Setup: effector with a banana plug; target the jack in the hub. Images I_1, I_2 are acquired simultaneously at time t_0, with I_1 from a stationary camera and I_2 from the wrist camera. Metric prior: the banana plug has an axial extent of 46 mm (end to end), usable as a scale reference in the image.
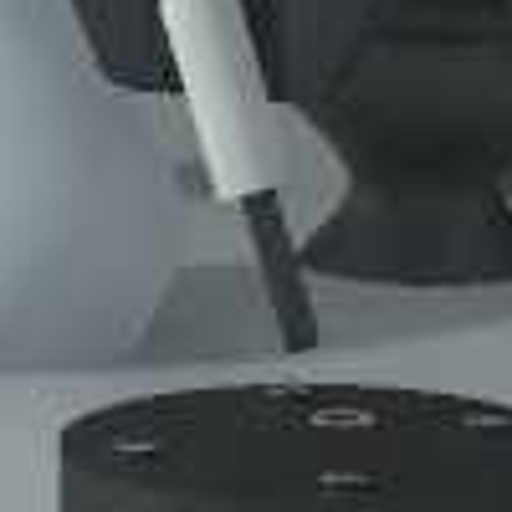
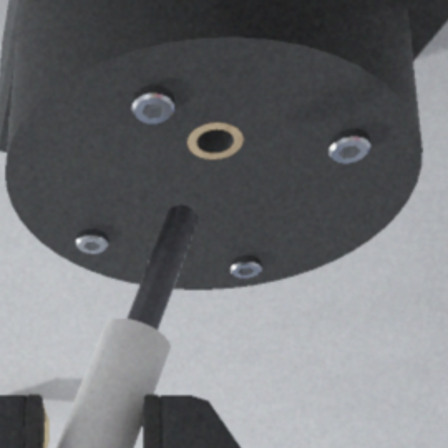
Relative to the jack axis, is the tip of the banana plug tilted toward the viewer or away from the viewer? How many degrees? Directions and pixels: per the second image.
2° away
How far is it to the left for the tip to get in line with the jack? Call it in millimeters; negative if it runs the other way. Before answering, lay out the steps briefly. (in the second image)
Tip at (184,212), jack at (215,141)
Gap along the axis ≈ 8.2 mm
Pushed straight in, it lands at (185,156)
Its miss has a component of 30.1 px to the left
Scale that way ≈ 8.02 px/mm
Offset = 30.1 / 8.02 = 3.8 mm
Final answer: -3.8
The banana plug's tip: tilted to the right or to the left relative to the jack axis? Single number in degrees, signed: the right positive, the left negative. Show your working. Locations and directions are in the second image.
Tip at (184,212)
30 mm back along its center line: (102,428)
If it were straight, that would be at (184,443)
The difference has a component of 80.9 px to the left
At about 8.85 px/mm, that's 80.9 / 8.85 = 9.1 mm
Its rear end leans asin(9.1 / 30) = 18° that way, so its tip points to the right
Final answer: 18
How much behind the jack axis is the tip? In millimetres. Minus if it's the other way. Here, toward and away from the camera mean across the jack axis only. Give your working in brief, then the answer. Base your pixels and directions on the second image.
The second image: tip at (184,212), jack at (215,141)
The first image: tip at (304,349), jack at (342,419)
Let g be the gap along the axis, d the offset away from the second image's camera, and s the offset to the right in the second image
s ≈ -3.8 mm
In the second image it looks 8.1 mm out along the axis: 0.79 g + 0.61 d + 0.01 s = 8.1
In the first image it looks 7.5 mm out along the axis: 0.97 g - 0.23 d - 0.04 s = 7.5
Solving: g = 8.2 mm, d = 2.7 mm
Final answer: 2.7
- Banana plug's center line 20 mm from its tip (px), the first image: (250,170)
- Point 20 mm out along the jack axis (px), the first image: (343,238)
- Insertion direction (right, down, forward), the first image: [-0.03, 0.94, 0.33]
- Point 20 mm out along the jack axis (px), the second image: (216,286)
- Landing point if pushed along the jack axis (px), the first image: (304,423)
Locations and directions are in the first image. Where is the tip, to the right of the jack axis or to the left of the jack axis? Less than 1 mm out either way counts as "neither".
Left
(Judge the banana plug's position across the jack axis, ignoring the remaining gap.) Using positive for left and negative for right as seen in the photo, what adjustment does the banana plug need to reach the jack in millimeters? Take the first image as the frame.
-4.2 mm
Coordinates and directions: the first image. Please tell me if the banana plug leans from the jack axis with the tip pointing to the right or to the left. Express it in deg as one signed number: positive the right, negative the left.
17
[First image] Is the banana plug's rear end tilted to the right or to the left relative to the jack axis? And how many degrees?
17° left
